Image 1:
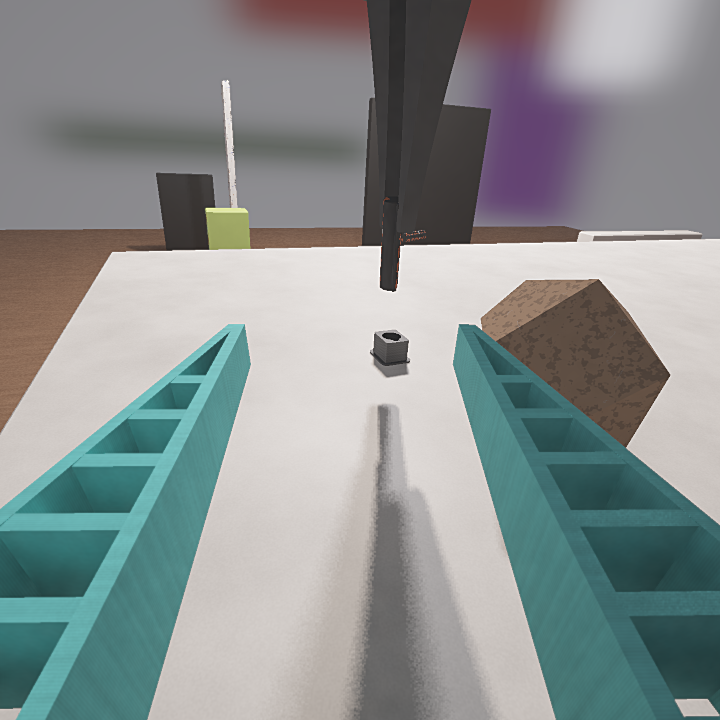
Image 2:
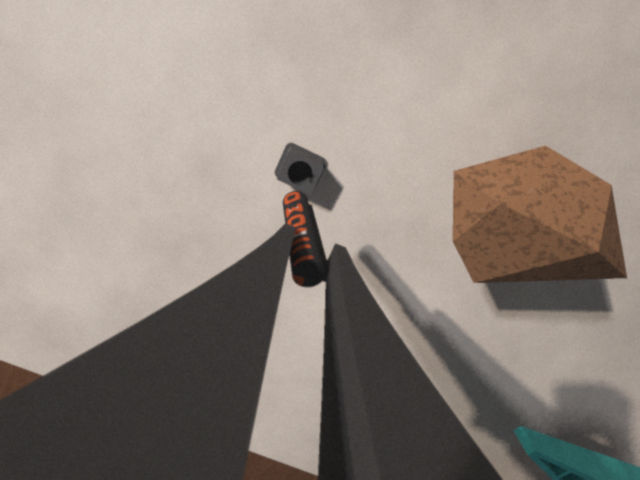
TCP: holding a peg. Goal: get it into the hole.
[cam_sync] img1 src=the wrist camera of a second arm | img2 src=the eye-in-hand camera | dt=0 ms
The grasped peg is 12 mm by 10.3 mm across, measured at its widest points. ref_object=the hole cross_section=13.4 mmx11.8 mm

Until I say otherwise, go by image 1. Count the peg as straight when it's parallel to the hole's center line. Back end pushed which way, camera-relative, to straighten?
Away from the camera.

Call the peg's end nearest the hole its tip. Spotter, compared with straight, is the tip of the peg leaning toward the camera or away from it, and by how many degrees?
Away from the camera, 12°

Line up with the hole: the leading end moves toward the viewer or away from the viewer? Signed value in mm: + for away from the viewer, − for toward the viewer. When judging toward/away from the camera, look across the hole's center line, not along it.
3.2

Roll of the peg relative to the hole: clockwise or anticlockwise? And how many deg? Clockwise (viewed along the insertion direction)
Anticlockwise, 3 degrees
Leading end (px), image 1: (388, 286)
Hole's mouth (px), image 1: (391, 336)
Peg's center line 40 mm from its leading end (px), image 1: (392, 217)
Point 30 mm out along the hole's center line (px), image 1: (395, 287)
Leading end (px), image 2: (295, 202)
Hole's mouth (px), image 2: (300, 173)
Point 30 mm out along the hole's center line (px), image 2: (298, 189)
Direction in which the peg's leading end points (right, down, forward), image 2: [-0.14, -0.52, 0.84]
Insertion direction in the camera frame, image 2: [-0.03, -0.37, 0.93]
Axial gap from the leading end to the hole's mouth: 31.2 mm
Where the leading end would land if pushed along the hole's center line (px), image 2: (297, 183)
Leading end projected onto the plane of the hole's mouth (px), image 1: (384, 337)

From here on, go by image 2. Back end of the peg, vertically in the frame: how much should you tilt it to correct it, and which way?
10°, up

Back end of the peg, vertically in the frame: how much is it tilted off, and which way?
10°, down

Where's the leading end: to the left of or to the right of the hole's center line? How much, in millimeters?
Left, 1.5 mm

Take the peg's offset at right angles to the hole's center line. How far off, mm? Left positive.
1.5 mm
